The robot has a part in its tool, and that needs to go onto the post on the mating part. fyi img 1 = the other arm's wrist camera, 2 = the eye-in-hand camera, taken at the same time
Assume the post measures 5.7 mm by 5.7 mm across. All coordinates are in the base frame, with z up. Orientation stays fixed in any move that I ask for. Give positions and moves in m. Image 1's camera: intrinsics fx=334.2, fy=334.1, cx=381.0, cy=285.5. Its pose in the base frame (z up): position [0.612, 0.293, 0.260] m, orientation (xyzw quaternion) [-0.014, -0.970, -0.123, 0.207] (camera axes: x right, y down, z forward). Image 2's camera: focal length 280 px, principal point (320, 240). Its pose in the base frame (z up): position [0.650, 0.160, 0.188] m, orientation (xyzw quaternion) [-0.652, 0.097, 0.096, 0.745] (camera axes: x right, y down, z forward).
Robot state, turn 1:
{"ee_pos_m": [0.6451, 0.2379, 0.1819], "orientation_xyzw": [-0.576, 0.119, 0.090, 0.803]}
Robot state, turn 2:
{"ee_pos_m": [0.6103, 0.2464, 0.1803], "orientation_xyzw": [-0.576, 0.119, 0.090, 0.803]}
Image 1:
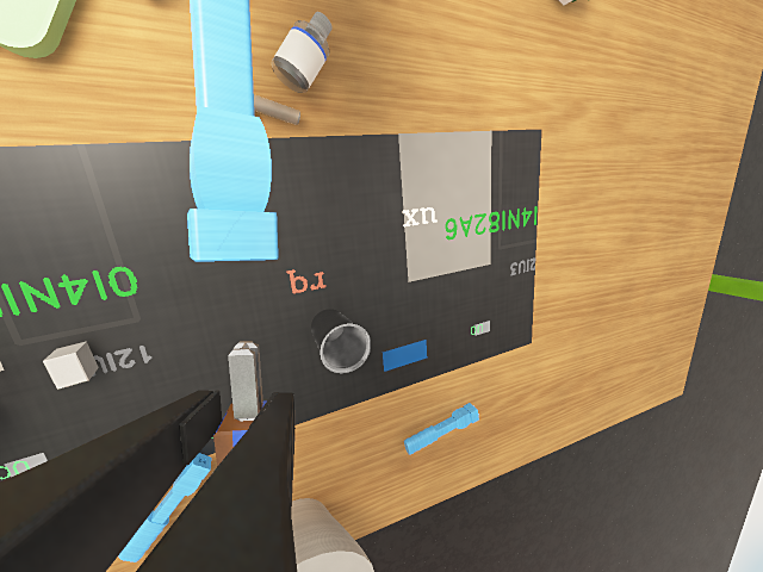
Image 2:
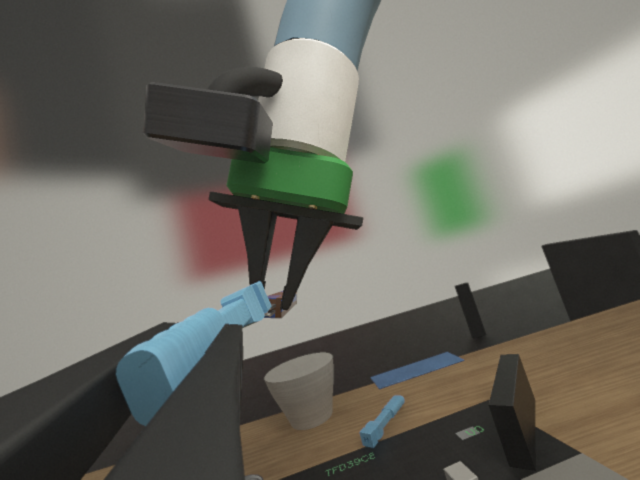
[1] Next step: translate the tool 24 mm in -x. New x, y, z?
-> [0.5863, 0.2464, 0.1803]
